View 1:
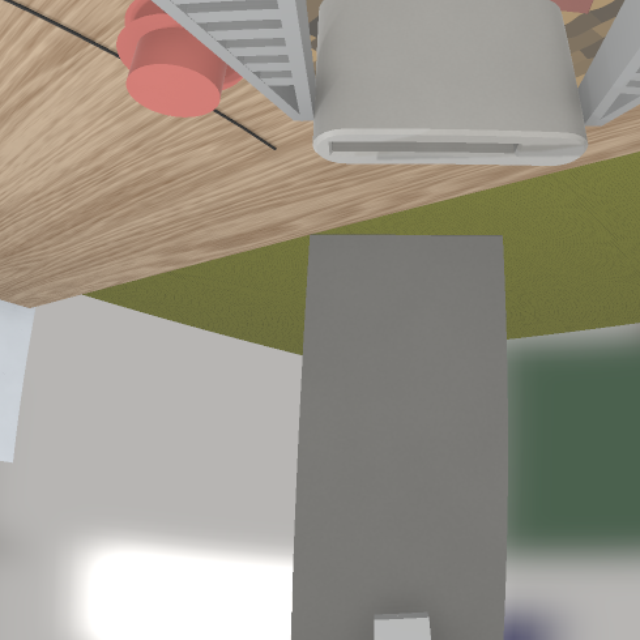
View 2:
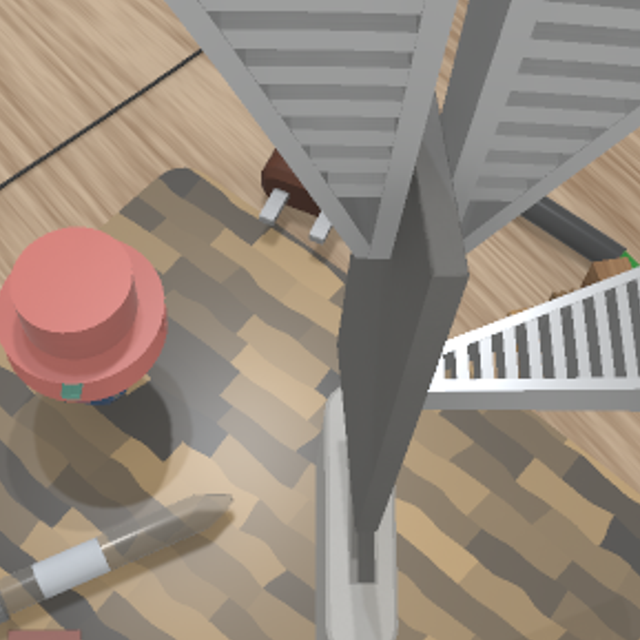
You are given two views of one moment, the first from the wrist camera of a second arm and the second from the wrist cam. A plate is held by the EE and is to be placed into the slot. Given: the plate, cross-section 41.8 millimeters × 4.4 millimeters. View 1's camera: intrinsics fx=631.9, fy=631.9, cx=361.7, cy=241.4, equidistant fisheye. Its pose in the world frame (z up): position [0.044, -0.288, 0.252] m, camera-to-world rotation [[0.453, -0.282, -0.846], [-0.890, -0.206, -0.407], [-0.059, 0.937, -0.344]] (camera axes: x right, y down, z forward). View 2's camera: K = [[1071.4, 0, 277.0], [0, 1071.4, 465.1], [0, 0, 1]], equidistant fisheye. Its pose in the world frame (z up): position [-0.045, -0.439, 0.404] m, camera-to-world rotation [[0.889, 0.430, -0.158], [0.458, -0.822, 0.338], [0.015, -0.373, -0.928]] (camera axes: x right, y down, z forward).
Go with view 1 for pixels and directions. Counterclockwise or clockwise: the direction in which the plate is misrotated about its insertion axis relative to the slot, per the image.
counterclockwise
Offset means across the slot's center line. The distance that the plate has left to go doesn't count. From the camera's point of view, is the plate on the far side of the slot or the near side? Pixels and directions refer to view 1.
The far side
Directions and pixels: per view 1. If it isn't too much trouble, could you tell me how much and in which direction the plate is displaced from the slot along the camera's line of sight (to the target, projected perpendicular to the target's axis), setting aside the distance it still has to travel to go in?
3 mm away from the camera
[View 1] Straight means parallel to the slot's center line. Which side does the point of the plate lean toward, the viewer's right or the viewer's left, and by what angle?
The viewer's right, 1.8°
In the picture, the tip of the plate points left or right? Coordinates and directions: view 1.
right
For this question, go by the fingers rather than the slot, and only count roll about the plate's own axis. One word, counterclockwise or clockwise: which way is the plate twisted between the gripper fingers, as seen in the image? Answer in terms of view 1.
counterclockwise
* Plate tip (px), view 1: (406, 238)
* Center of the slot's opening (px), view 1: (426, 149)
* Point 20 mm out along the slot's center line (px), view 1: (429, 231)
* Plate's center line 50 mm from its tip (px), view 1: (402, 472)
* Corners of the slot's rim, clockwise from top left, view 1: (331, 143), (519, 145), (514, 156), (332, 154)
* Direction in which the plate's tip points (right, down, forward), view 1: [0.03, -0.94, 0.35]
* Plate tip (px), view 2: (356, 435)
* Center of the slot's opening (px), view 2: (362, 487)
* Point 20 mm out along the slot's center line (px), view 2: (371, 458)
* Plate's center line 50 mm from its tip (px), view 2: (383, 320)
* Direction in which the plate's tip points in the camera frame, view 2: [-0.02, 0.35, 0.94]
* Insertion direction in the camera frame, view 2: [-0.02, 0.32, 0.95]
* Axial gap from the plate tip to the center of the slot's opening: 20 mm
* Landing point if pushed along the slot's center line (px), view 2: (348, 466)
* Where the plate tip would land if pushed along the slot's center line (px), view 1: (403, 155)
